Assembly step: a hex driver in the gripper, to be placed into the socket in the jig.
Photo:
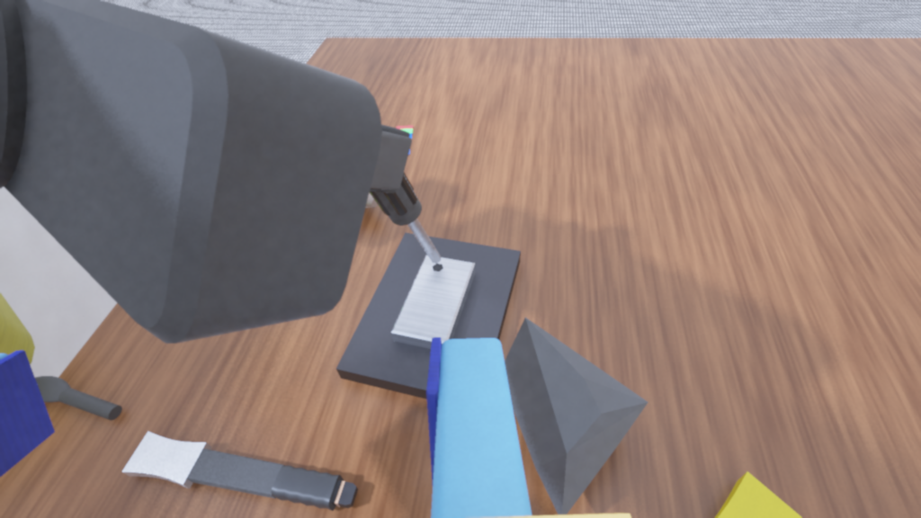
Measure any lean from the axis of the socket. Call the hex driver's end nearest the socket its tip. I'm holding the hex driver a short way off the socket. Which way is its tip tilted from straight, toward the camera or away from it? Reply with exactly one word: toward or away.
away
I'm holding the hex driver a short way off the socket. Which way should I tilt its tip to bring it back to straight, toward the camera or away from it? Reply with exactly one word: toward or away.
toward
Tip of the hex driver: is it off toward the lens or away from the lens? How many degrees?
Away from the lens, 9°
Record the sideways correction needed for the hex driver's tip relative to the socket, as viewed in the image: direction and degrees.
Left, 14°
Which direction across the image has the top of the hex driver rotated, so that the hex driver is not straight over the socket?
Left
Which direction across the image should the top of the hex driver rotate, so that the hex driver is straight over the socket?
Right
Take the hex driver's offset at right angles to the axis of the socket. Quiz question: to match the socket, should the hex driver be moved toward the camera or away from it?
Toward it
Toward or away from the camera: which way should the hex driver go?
Toward the camera
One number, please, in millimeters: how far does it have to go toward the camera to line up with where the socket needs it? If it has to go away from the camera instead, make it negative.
+1.2 mm
